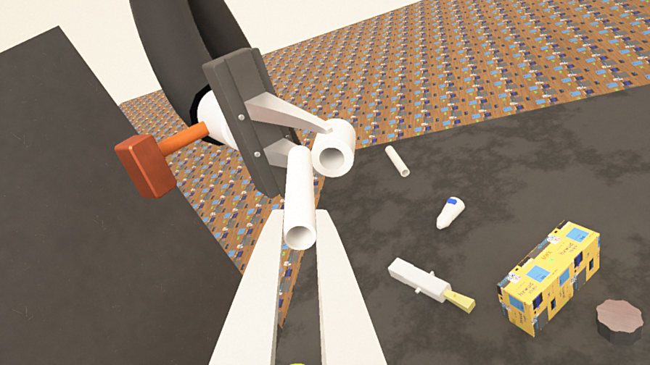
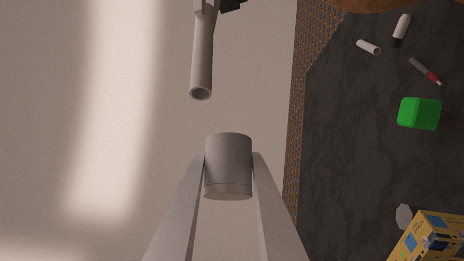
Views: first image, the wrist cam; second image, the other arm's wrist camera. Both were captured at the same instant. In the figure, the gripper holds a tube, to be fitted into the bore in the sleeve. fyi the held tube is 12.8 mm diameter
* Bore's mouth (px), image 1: x=331, y=158
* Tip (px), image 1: x=300, y=156
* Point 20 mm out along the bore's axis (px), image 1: x=328, y=175
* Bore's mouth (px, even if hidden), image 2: x=228, y=140
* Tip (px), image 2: x=200, y=93
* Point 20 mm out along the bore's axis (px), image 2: x=229, y=109
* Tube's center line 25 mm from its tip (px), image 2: x=202, y=62
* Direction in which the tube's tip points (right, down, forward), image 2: [0.01, 0.85, -0.53]
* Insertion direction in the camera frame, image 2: [-0.01, 0.93, -0.37]
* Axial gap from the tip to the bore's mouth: 24 mm
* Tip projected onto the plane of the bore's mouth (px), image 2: x=197, y=132
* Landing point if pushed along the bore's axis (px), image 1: x=306, y=138

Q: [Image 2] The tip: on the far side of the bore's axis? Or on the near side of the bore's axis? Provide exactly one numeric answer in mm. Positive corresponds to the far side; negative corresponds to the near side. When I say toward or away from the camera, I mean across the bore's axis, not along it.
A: -10

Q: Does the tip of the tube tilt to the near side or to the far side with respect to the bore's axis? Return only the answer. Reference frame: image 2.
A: Near side
